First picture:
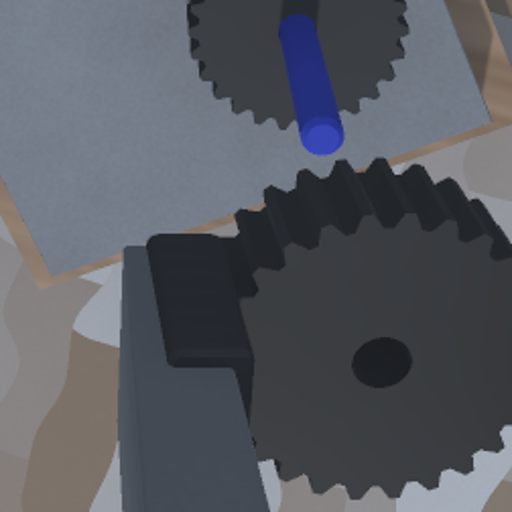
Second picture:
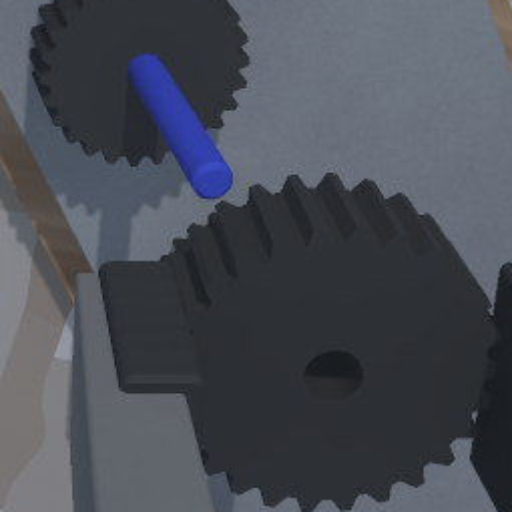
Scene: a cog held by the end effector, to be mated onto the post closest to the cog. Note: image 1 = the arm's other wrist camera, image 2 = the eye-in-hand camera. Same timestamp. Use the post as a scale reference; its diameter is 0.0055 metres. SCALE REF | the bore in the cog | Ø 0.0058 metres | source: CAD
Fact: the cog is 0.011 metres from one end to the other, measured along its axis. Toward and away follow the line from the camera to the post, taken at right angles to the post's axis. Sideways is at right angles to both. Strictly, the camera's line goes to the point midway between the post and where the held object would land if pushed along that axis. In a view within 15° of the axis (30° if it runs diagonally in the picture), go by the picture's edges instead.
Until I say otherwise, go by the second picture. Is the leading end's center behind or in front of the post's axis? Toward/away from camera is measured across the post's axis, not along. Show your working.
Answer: The second picture: leading end at [306, 313], post at [214, 183]
The first picture: leading end at [354, 298], post at [323, 138]
Let g be the gap along the axis, d the offset away from the second picture's camera, and s the offset to the right in the second picture
s ≈ 1.2 mm
In the second picture it looks 16.2 mm out along the axis: 0.54 g + 0.84 d - 0.01 s = 16.2
In the first picture it looks 16.7 mm out along the axis: 0.45 g - 0.86 d + 0.23 s = 16.7
Solving: g = 32.9 mm, d = -1.9 mm
=> in front
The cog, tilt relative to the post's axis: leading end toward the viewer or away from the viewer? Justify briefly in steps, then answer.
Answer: Leading end at [306, 313]
10 mm back along its center line: [330, 370]
If it were straight, that would be at [341, 370]
The difference has a component of 5.5 px toward the viewer
At about 8.2 px/mm, that's 5.5 / 8.2 = 0.7 mm
Its rear end leans asin(0.7 / 10) = 4° that way, so its leading end points away from the viewer
=> away
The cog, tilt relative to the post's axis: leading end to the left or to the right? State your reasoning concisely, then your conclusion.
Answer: Leading end at [306, 313]
10 mm back along its center line: [330, 370]
If it were straight, that would be at [341, 370]
The difference has a component of 9.2 px to the left
At about 10.3 px/mm, that's 9.2 / 10.3 = 0.9 mm
Its rear end leans asin(0.9 / 10) = 5° that way, so its leading end points to the right
=> right
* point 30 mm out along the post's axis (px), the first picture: [353, 264]
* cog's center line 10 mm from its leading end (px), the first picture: [379, 356]
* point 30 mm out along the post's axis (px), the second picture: [294, 315]
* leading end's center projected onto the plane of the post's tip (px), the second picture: [215, 167]
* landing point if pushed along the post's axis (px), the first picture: [321, 154]
